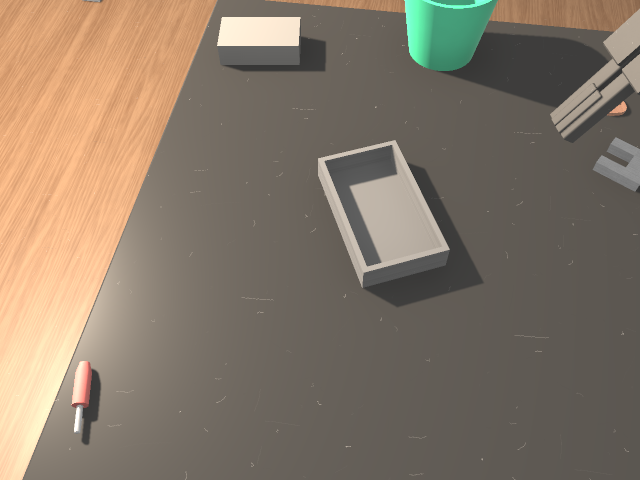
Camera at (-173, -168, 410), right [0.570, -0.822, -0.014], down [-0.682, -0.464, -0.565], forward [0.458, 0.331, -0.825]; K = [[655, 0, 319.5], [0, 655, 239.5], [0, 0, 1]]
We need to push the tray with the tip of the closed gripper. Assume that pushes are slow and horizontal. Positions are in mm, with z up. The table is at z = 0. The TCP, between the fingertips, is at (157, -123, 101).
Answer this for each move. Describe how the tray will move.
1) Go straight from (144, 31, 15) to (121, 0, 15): It slides along with almost no turn.
